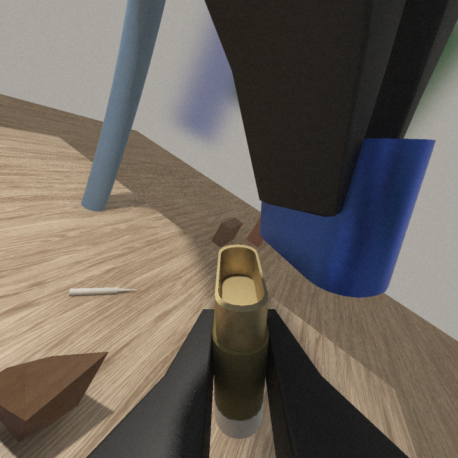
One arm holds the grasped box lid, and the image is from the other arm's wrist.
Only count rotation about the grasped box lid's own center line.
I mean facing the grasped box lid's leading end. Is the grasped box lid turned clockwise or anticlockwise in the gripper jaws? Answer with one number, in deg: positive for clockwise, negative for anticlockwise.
-29
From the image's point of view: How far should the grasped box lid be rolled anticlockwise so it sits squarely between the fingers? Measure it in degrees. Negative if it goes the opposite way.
+29
